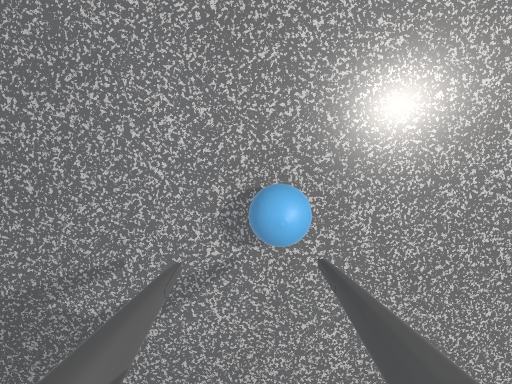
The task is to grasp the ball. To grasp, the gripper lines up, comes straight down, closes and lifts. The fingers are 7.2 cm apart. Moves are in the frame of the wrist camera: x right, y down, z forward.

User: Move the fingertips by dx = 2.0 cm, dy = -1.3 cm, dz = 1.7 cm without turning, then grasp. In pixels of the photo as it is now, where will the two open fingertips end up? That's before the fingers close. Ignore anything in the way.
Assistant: (223, 236) and (345, 233)

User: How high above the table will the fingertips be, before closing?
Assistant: 4.5 cm

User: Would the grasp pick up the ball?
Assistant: No
